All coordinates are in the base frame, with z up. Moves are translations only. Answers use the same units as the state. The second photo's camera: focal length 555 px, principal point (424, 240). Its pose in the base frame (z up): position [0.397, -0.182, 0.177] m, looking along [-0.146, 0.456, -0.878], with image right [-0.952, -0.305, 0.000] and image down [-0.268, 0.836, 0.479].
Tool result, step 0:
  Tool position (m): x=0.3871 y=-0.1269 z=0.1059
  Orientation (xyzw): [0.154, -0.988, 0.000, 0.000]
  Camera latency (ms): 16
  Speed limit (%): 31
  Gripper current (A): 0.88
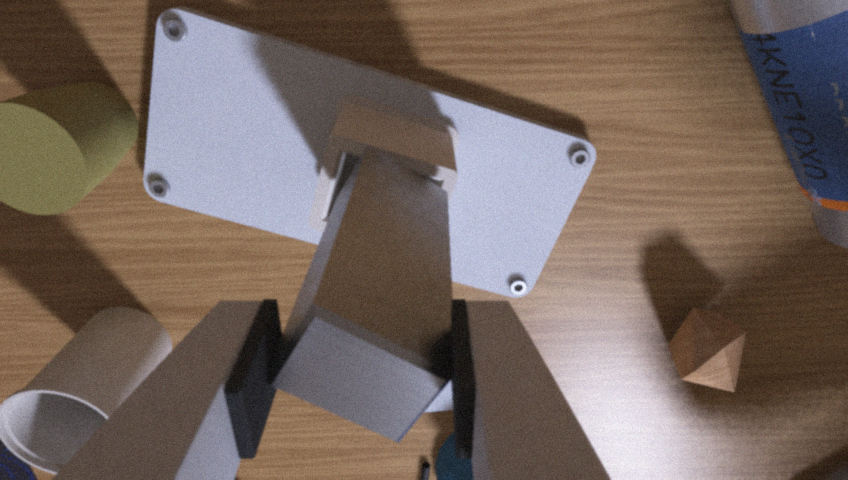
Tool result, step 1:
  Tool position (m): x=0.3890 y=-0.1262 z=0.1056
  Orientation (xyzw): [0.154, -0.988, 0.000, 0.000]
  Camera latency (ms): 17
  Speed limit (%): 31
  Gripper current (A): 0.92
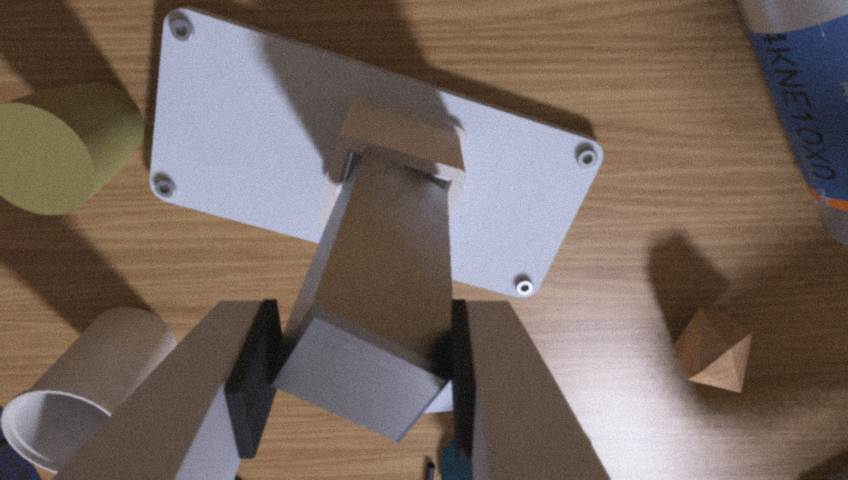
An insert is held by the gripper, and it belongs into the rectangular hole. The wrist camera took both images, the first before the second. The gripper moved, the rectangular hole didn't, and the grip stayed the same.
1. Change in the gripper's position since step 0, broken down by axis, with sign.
x=0.0019 y=0.0007 z=-0.0003
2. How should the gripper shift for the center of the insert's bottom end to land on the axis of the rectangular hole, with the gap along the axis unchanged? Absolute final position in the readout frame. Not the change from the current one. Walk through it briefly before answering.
Now at x=0.3890 y=-0.1262 z=0.1056
Move by x=0.0000 y=0.0030 z=0.0000
x: 0.3890 + 0.0000 = 0.3890
y: -0.1262 + 0.0030 = -0.1232
z: 0.1056 + 0.0000 = 0.1056
=> x=0.3890 y=-0.1232 z=0.1056
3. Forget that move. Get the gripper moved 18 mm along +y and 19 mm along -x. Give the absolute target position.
x=0.3700 y=-0.1082 z=0.1056
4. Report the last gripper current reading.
0.92 A
